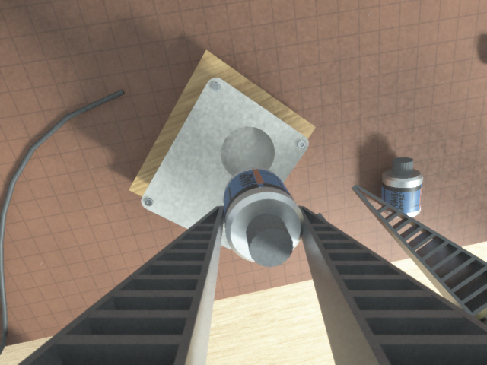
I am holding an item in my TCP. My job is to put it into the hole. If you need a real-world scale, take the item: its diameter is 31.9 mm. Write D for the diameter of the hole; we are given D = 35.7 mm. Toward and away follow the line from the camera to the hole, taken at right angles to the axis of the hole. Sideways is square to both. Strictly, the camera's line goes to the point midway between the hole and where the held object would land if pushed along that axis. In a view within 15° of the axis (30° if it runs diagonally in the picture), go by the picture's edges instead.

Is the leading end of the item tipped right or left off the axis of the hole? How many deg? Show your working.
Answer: Leading end at [254, 195]
30 mm back along its center line: [262, 222]
If it were straight, that would be at [264, 222]
The difference has a component of 1.7 px left
At about 2.39 px/mm, that's 1.7 / 2.39 = 0.7 mm
Its rear end leans asin(0.7 / 30) = 1° that way, so its leading end points right
Final answer: 1° right
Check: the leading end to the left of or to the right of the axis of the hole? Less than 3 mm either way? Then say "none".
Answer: Left
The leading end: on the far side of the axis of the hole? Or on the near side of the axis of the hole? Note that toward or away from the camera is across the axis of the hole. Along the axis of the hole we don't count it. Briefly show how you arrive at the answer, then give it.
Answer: Leading end at [254, 195], hole at [248, 154]
Gap along the axis ≈ 45.2 mm
Pushed straight in, it lands at [244, 170]
Its miss has a component of 12.9 px to the far side
Scale that way ≈ 1.46 px/mm
Offset = 12.9 / 1.46 = 8.8 mm
Final answer: Far side
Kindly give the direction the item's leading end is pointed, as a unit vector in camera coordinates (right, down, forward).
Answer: [-0.10, -0.36, 0.93]
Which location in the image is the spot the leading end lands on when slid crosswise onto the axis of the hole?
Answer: [259, 175]
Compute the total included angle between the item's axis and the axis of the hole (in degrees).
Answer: 1
